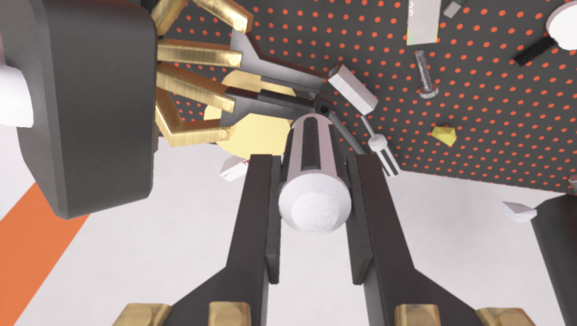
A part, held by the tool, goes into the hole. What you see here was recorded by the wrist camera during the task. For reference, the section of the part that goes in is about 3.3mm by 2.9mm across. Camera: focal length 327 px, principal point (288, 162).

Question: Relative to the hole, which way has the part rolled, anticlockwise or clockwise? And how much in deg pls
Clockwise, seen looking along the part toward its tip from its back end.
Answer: Hard to tell from this view: probably between 3° clockwise and 30° anticlockwise. A closer look or another angle would help.
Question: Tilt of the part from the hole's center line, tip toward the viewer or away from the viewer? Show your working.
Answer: Tip at (312, 111)
50 mm back along its center line: (313, 152)
If it were straight, that would be at (315, 157)
The difference has a component of 5.4 px toward the viewer
At about 2.89 px/mm, that's 5.4 / 2.89 = 1.9 mm
Its back end leans asin(1.9 / 50) = 2° that way, so its tip points away from the viewer
Answer: Away
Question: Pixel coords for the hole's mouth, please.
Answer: (324, 109)
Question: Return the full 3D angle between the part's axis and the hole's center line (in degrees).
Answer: 2
